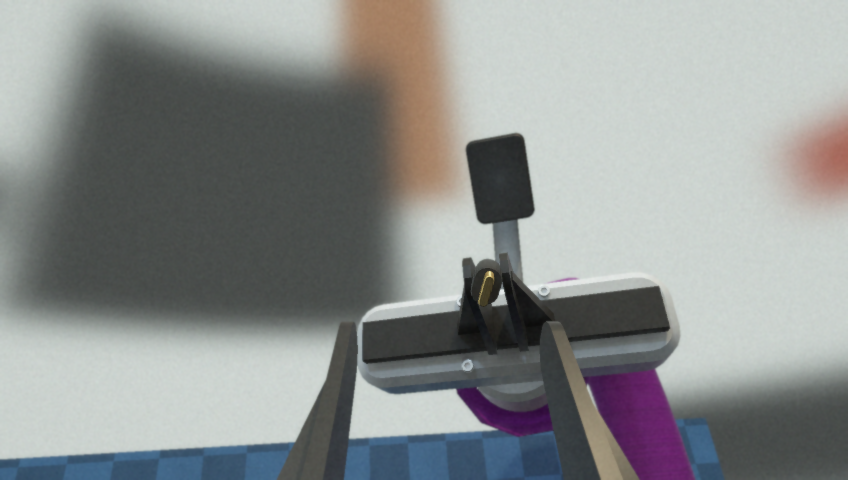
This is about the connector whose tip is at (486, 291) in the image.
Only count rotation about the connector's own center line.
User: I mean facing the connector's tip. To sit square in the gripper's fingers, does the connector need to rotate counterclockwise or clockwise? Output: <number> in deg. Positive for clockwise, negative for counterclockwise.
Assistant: -24
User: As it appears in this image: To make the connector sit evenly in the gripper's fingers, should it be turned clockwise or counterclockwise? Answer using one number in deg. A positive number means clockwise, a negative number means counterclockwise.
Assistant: -24
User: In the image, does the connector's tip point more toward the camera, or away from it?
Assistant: toward
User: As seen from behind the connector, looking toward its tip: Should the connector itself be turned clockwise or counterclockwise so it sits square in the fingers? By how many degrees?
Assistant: clockwise, 24°
